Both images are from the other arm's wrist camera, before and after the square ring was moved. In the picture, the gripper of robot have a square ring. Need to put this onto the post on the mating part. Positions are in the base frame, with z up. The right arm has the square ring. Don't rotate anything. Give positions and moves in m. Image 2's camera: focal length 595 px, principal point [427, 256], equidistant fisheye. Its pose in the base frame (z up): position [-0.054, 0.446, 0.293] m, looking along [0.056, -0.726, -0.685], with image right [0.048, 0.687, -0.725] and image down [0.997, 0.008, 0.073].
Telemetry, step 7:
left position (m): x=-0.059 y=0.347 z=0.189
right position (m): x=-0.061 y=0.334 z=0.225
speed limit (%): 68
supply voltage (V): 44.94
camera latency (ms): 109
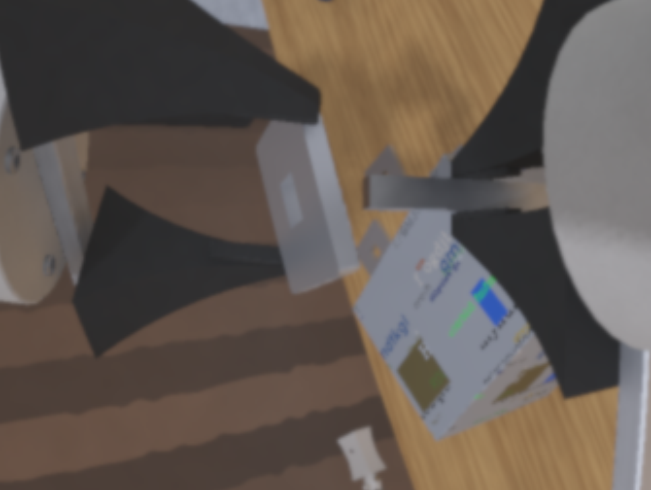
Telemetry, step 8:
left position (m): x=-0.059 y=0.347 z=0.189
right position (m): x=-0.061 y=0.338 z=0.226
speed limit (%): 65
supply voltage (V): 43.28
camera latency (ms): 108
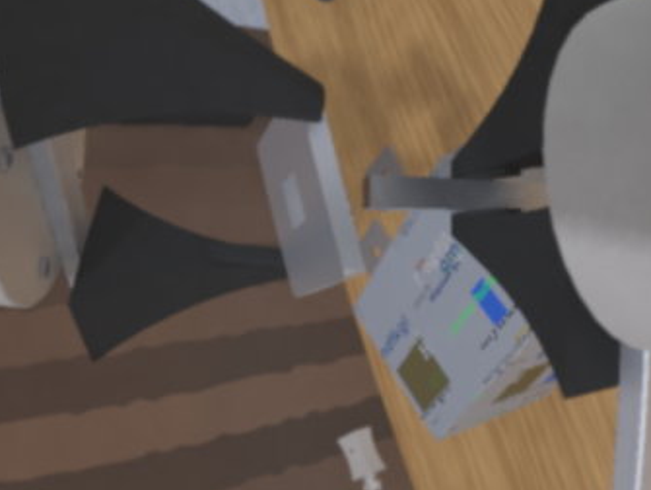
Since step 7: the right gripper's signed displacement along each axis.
x=0.000 y=0.004 z=0.001
